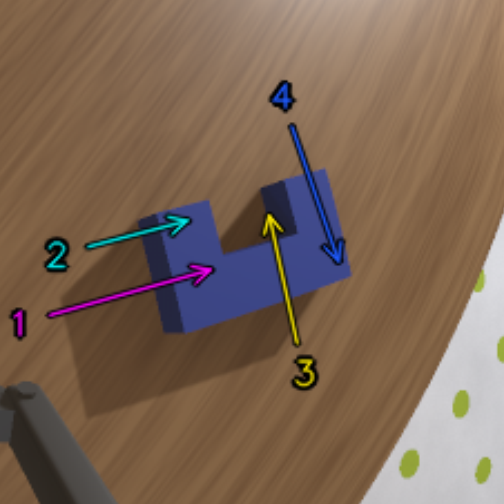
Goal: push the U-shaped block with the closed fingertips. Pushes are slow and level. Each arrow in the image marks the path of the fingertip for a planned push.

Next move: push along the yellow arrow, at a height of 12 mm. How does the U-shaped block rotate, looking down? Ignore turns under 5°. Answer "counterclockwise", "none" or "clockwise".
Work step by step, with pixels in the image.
The push goes from (297, 343) to (269, 215).
In the image, it goes mostly up.
The center of mass is at (251, 256).
The push's line passes right of the center of mass.
Pushing up, right of the center of mass, turns it counterclockwise.
Answer: counterclockwise
